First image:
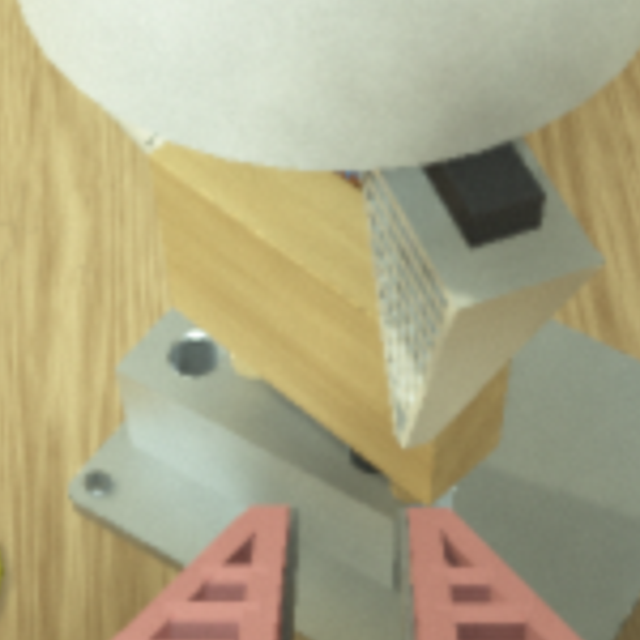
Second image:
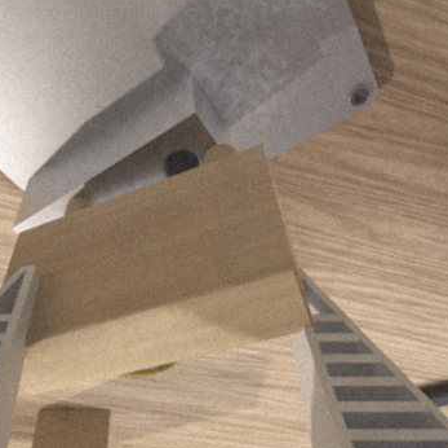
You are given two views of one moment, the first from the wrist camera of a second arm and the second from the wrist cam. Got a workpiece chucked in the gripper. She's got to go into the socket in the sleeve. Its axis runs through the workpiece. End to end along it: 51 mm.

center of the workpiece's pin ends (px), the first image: (332, 421)
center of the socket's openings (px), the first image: (283, 401)
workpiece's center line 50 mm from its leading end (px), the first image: (326, 228)
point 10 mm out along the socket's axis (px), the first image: (281, 368)
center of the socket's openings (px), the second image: (119, 203)
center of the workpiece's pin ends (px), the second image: (147, 184)
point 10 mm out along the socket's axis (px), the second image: (117, 227)
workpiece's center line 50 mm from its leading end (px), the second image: (140, 338)
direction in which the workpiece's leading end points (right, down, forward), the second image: [0.01, -0.73, 0.68]
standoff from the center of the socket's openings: 0.04 cm
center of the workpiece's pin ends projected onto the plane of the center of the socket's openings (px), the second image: (147, 184)
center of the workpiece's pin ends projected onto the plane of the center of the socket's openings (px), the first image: (332, 422)

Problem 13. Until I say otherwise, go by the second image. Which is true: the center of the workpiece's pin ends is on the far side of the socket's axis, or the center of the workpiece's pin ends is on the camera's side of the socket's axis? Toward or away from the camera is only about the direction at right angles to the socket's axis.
camera's side

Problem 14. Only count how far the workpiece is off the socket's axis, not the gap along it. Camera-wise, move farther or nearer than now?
Farther

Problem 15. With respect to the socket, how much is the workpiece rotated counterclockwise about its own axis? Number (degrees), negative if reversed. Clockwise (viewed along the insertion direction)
-11.0

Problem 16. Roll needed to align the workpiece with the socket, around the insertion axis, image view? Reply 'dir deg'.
ccw 11.0

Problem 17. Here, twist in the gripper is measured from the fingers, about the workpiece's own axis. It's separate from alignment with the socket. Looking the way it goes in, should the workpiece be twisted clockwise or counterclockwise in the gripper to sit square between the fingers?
It should be twisted clockwise in the gripper.

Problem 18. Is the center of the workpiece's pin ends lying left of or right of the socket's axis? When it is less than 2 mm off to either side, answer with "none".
right

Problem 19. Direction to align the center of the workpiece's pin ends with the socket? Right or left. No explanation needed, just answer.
left

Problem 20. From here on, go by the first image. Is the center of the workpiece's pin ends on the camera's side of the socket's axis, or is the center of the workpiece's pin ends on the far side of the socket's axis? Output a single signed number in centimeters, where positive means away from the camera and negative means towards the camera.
-0.53

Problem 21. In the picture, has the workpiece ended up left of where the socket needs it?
No

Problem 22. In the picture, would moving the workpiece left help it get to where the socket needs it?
Yes
